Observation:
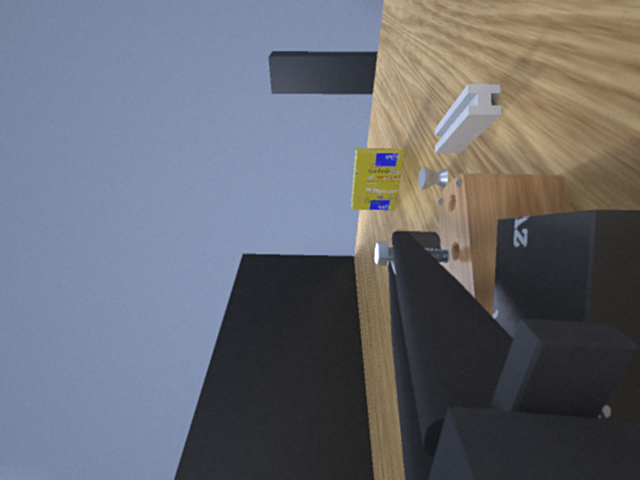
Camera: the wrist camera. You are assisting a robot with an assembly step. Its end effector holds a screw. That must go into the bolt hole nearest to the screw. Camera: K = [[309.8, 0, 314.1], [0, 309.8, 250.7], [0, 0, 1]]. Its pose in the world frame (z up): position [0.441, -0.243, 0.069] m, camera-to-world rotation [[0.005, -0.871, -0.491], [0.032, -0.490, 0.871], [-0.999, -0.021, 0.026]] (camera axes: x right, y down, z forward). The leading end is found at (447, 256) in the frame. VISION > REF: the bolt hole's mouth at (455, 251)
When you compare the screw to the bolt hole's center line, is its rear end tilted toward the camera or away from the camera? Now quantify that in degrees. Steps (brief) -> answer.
If it were straight, the screw would be seen about 68° from end-on
It's seen about 70° from end-on
Its rear end leans 70 - 68 = 2° away from the camera, so its leading end points toward the camera
=> 2° away
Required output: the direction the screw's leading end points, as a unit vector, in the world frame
[-0.01, -0.04, -1.00]
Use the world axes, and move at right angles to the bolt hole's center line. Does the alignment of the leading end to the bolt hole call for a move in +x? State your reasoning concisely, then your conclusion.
Move down in the image ≈ -2.8 mm, along [-0.87, -0.49, 0.00]
Move away from the camera ≈ -0.8 mm, along [-0.49, 0.87, 0.00]
x: -2.8 × -0.87 + -0.8 × -0.49 = 2.8 mm
=> Yes
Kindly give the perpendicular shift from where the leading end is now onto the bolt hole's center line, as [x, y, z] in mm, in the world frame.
[2.9, 0.7, 0.0]
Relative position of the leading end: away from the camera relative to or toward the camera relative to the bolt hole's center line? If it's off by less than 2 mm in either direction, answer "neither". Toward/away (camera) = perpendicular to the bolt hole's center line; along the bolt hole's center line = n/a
neither
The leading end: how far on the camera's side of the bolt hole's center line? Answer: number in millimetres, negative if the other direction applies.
-0.8
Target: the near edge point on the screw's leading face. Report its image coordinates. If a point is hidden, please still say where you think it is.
(449, 256)
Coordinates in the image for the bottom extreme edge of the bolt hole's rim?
(455, 259)
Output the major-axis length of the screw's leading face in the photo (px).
14
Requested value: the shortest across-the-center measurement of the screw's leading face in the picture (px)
5
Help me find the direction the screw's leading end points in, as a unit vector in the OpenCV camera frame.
[1.00, 0.04, -0.06]
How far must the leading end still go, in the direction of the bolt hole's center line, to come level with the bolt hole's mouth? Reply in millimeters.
4.1 mm
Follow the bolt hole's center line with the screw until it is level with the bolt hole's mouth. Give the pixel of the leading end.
(454, 256)
